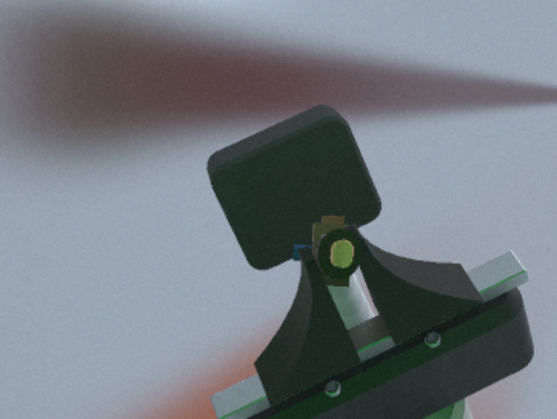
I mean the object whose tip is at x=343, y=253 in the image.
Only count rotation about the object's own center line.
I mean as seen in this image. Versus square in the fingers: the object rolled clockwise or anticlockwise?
Clockwise
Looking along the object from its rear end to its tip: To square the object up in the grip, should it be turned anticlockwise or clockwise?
Clockwise
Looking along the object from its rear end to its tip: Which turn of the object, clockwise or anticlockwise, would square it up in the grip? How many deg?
Clockwise, 29.0°
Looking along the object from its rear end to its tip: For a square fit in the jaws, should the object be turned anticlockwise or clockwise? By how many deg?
Clockwise, 29.0°
